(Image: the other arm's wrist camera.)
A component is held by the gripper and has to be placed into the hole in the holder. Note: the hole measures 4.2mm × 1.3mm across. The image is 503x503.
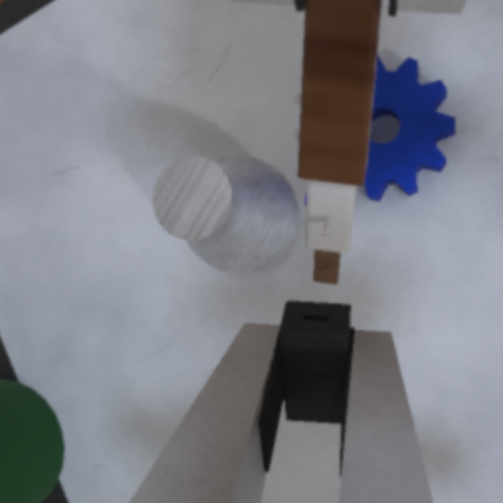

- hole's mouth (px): (315, 317)
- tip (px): (325, 281)
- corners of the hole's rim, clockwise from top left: (303, 313), (328, 315), (327, 320), (302, 319)
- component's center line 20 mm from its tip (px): (333, 174)
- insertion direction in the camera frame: [-0.03, 0.77, 0.64]
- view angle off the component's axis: 47°
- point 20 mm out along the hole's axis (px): (313, 216)
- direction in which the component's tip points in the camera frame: [-0.09, 0.72, 0.69]
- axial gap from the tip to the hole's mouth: 7.6 mm
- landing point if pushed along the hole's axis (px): (325, 315)

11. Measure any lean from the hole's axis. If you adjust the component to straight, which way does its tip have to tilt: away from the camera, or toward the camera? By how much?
Toward the camera, 4 degrees

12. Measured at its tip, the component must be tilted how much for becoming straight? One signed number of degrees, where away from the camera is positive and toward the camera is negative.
-4°

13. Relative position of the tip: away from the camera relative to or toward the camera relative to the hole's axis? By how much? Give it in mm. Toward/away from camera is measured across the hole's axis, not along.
0.4 mm away

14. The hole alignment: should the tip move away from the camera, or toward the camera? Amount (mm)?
0.4 mm toward

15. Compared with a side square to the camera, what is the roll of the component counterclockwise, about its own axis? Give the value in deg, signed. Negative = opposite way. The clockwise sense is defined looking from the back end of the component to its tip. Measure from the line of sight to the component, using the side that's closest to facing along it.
-5

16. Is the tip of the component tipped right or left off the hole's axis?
left

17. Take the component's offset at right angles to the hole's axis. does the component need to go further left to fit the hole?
yes

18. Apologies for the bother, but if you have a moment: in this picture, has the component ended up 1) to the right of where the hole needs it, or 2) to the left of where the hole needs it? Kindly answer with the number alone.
1
